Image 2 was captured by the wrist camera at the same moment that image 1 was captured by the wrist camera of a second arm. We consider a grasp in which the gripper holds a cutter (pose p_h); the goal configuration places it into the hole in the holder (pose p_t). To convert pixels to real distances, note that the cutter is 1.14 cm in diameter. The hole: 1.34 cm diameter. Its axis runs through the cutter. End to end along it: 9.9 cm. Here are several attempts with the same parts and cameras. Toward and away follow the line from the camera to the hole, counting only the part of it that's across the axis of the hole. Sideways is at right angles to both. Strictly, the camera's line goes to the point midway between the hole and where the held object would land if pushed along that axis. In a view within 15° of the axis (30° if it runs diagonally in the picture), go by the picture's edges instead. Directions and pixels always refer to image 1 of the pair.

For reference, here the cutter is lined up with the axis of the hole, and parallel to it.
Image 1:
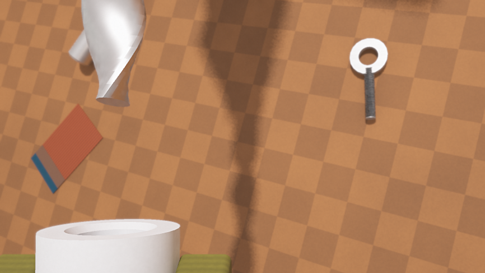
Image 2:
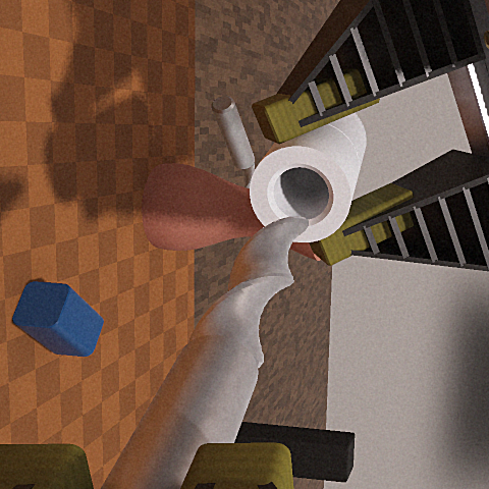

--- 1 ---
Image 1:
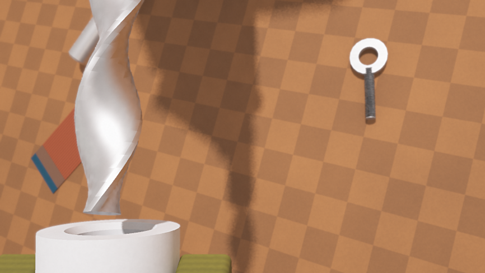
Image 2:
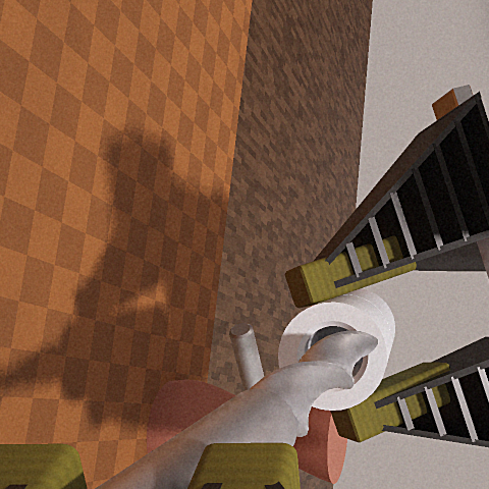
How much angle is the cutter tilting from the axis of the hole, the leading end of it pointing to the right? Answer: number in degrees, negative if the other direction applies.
-3
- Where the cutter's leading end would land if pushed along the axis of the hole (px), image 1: (102, 233)

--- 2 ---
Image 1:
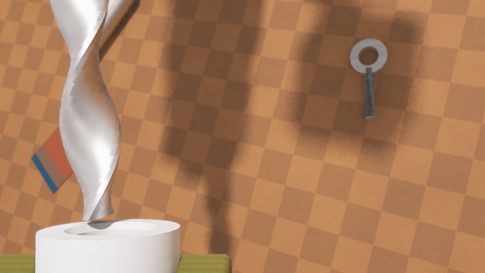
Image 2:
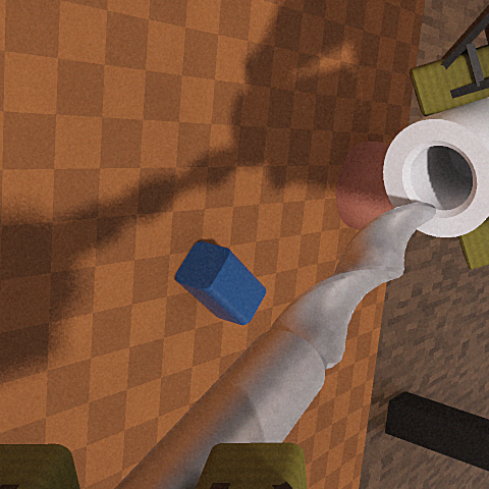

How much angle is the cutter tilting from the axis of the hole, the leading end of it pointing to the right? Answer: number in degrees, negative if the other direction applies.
5
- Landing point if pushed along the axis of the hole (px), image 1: (99, 222)

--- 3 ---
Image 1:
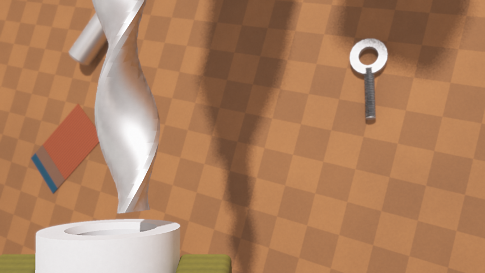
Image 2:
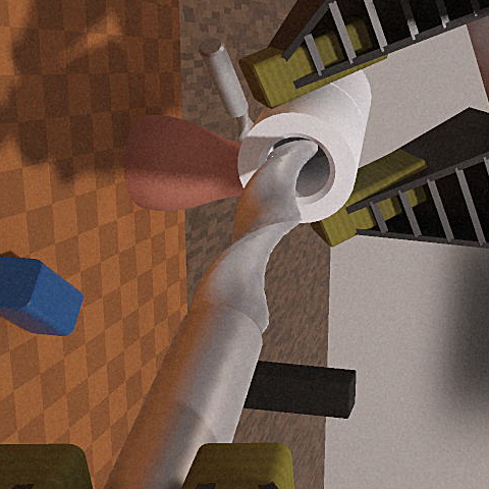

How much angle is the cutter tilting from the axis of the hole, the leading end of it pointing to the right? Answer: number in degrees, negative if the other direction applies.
4
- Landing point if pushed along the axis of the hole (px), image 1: (134, 229)

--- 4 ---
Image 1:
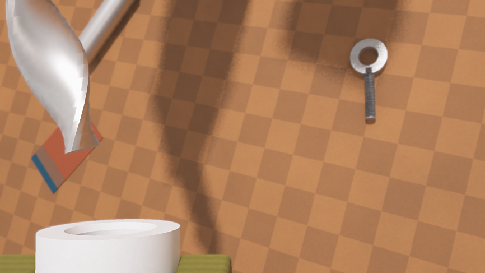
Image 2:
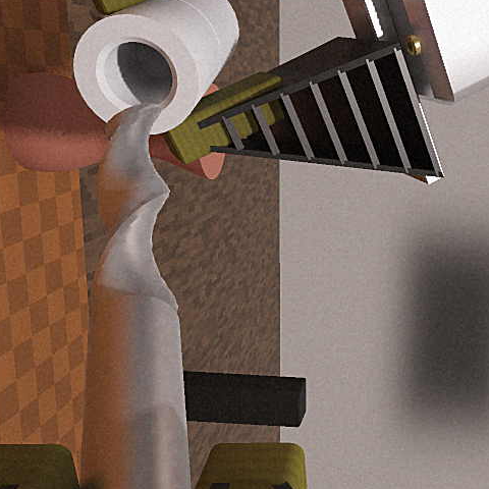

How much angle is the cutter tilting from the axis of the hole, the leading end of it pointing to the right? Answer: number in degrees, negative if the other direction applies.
18
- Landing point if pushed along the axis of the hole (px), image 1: (82, 228)

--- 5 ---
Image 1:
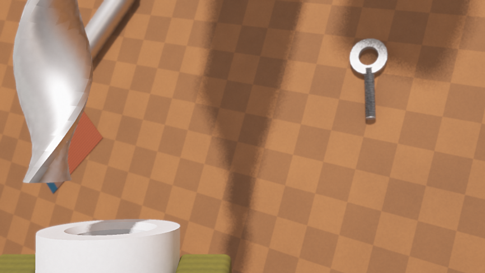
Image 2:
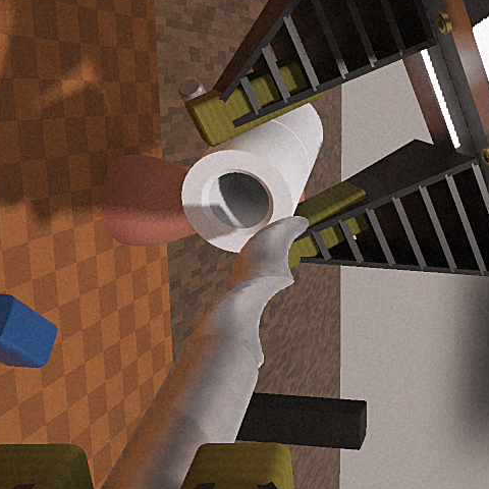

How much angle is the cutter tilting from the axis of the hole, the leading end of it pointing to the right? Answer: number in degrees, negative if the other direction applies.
-2
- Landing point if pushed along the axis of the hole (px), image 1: (48, 237)
